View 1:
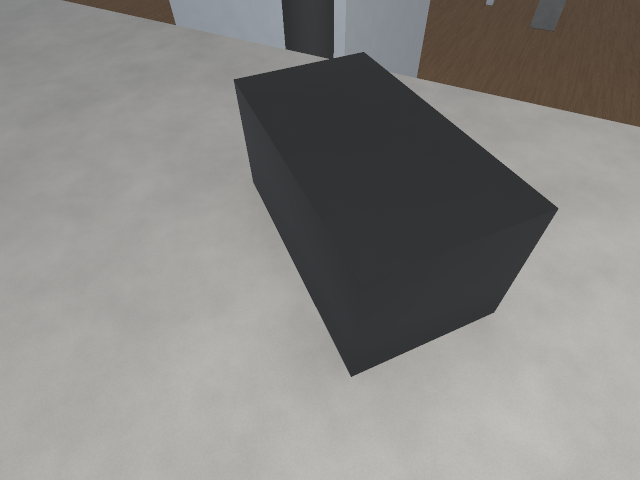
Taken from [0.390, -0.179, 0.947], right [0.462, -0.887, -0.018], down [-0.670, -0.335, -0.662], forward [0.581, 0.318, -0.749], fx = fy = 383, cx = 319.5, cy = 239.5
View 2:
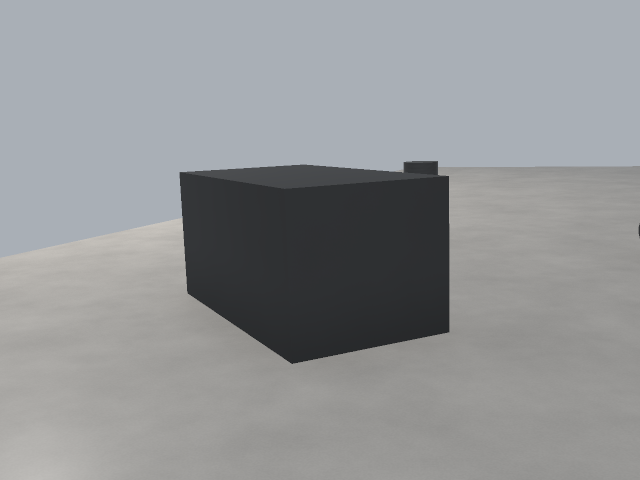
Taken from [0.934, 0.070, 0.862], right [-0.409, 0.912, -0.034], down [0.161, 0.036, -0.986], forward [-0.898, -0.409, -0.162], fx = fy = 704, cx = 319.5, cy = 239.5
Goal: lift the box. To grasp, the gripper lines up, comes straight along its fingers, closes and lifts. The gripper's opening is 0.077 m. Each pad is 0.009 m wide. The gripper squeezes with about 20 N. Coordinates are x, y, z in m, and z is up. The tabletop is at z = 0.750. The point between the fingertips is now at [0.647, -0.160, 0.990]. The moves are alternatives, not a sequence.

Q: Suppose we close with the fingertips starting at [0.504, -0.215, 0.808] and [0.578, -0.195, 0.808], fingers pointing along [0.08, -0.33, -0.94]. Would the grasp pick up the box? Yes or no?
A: No

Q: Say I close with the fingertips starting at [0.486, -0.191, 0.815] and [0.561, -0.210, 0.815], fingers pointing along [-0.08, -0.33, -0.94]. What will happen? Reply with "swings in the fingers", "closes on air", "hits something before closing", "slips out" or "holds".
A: slips out
